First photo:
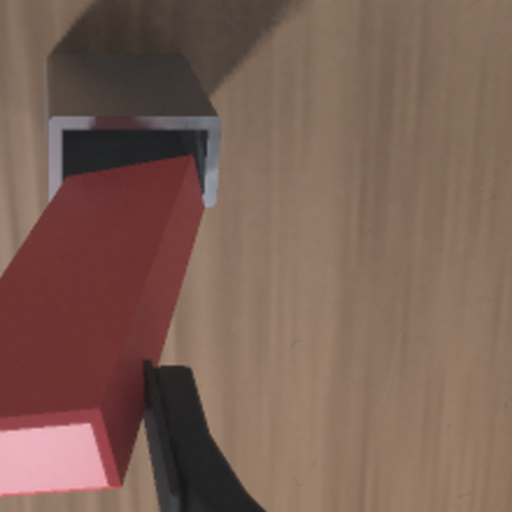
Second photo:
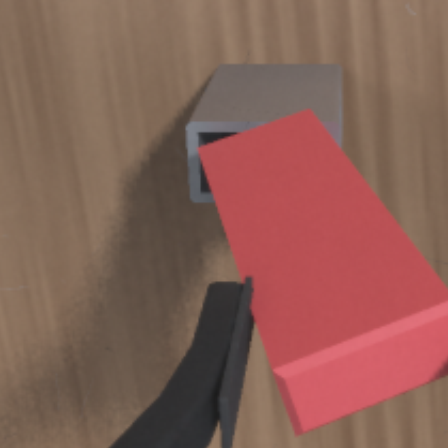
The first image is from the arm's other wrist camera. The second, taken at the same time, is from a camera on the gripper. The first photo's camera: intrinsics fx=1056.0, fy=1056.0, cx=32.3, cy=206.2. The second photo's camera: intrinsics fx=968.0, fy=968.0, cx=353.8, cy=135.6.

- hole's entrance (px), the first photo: (133, 162)
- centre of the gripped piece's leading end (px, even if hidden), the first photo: (135, 189)
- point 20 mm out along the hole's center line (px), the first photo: (143, 198)
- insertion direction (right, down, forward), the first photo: [0.00, -0.38, 0.93]
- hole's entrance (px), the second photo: (264, 162)
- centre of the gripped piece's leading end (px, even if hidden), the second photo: (260, 148)
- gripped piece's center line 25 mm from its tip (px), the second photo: (281, 188)
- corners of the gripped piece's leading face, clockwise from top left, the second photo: (203, 149), (305, 113), (316, 148), (216, 184)
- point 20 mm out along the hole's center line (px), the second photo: (255, 196)
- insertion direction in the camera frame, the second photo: [0.00, -0.32, 0.95]
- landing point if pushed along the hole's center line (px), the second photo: (262, 143)
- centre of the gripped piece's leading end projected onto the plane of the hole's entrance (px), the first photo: (134, 183)
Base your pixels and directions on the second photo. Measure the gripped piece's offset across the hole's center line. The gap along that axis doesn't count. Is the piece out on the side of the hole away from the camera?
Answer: No
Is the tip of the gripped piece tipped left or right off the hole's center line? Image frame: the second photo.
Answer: left
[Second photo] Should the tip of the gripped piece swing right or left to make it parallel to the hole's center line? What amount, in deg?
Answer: right, 14°
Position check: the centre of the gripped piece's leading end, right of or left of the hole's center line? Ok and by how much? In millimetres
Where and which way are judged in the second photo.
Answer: left, 1.5 mm
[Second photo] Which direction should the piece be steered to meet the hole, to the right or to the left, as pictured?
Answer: It should be steered to the right.
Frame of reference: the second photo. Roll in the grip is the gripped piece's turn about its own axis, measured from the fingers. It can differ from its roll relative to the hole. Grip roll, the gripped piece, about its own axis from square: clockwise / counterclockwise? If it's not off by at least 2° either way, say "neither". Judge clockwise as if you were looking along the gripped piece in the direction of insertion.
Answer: counterclockwise
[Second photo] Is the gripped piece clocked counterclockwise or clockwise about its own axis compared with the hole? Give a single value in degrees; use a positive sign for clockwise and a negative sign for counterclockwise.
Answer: -16
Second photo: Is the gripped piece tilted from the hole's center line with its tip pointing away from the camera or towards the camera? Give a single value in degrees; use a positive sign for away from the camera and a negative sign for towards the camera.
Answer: 4
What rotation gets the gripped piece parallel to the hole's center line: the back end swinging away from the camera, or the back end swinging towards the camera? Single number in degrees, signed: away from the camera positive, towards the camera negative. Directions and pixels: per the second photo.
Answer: 4
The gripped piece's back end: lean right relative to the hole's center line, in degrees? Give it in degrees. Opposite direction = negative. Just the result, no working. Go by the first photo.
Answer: -14
